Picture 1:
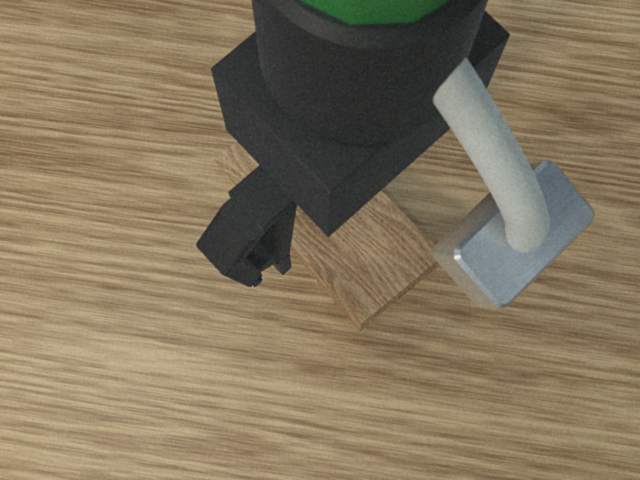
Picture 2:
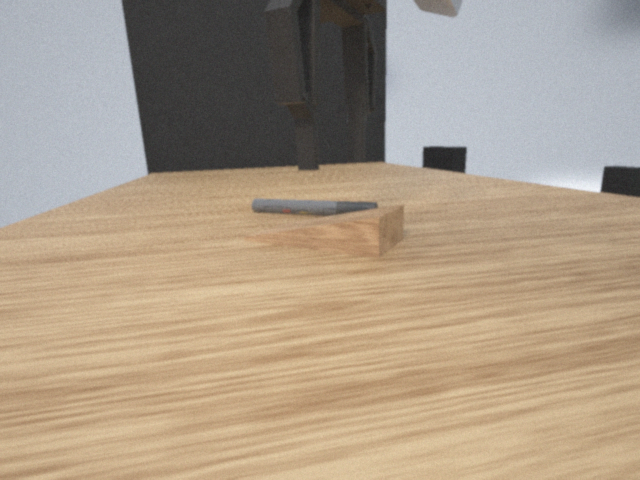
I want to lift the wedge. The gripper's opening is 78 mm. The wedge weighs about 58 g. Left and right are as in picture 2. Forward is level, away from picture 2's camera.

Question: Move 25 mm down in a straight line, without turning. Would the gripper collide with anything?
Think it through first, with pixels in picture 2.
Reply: Path of the gripper's tip: [335, 165] to [336, 198]
Height above the table: 59 mm to 34 mm
Nothing is in the way.
Answer: No.
